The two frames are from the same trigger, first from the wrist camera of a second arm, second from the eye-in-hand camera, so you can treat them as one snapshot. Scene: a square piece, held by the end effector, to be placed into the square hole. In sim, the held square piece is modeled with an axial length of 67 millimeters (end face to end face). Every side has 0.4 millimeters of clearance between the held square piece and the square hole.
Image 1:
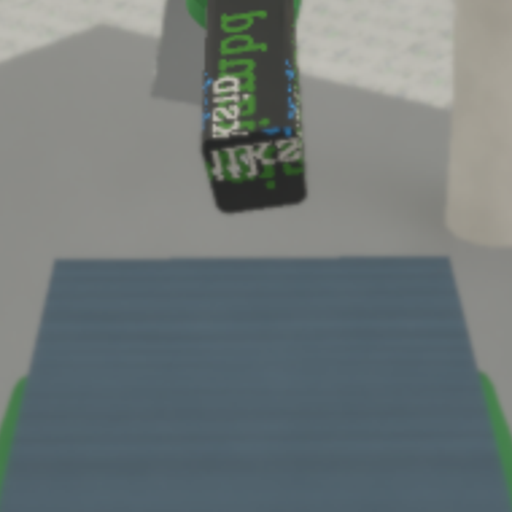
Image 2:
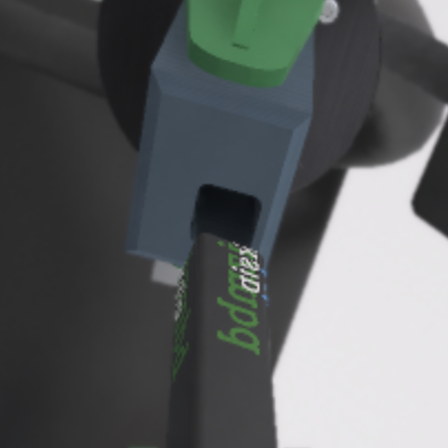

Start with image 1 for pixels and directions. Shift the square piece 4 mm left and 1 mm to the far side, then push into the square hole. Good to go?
Not yet. Tilt the square piece's rear end 6° to the far side, pivoting on its tip. Roll it 10° counterclockwise, as seen from its rear end. Then make that move, and slide it straight in.

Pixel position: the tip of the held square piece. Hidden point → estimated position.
(255, 172)

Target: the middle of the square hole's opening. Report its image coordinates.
(211, 325)

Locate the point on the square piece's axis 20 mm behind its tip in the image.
(253, 74)

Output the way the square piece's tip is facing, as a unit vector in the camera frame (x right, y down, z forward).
[0.02, 0.79, -0.61]

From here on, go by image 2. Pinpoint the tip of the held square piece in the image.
(219, 273)

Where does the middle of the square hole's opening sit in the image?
(224, 220)

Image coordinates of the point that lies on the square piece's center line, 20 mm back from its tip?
(220, 352)

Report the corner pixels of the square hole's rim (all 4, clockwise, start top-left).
(199, 181), (264, 198), (248, 256), (187, 240)

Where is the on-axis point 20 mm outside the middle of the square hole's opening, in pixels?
(214, 277)

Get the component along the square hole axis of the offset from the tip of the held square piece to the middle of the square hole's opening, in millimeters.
26

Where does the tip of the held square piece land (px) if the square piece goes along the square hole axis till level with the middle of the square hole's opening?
(233, 198)

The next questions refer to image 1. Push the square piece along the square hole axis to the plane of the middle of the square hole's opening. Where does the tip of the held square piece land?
(257, 320)
